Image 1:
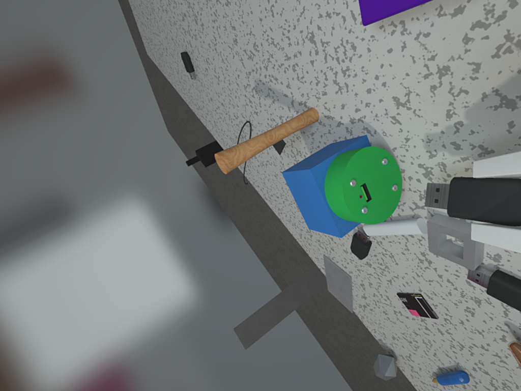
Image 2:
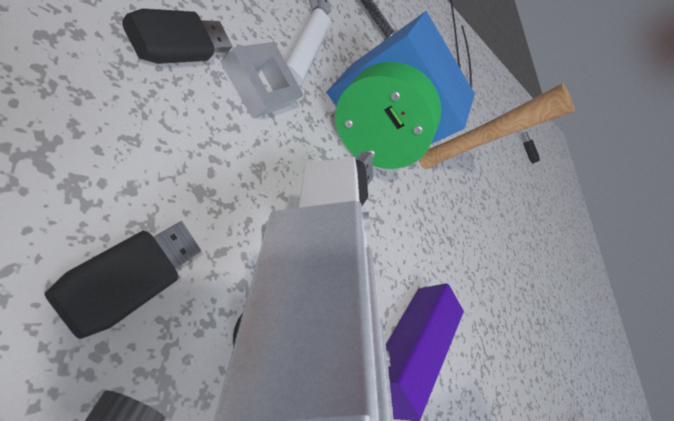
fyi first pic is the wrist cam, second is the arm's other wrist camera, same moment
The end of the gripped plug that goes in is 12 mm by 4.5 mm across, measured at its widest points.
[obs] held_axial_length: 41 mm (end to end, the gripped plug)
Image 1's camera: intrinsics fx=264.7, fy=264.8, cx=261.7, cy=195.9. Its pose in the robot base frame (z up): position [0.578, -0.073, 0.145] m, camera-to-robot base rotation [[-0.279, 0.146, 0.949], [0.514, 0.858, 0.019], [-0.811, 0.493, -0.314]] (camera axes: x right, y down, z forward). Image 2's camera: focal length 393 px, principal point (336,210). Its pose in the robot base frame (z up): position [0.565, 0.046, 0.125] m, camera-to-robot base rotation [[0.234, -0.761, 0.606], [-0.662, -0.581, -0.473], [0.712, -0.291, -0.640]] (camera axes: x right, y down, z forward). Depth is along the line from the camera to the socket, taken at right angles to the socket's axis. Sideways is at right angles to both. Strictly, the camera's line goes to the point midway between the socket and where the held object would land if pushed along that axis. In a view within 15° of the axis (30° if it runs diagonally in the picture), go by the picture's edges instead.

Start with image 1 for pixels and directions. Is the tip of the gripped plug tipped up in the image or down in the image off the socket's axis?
up
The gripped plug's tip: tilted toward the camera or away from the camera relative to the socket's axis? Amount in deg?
toward, 2.4 degrees
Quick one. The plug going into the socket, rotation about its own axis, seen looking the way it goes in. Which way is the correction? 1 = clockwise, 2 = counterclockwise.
2
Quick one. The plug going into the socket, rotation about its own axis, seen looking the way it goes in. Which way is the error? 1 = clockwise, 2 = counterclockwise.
1
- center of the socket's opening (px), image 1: (366,192)
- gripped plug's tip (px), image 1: (428,194)
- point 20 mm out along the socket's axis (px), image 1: (391,193)
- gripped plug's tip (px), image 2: (367,164)
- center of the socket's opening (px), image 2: (394,117)
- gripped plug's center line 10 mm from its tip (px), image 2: (358,176)
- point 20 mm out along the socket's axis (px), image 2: (382,138)
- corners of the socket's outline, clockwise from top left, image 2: (383,109), (391,105), (405,125), (397,129)
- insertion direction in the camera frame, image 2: [0.37, -0.62, 0.69]
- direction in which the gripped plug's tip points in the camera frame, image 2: [0.41, -0.57, 0.71]
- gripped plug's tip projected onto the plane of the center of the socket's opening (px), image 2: (394,117)
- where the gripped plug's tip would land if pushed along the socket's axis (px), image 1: (366,192)
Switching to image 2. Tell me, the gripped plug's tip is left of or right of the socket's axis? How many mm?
0.0 mm
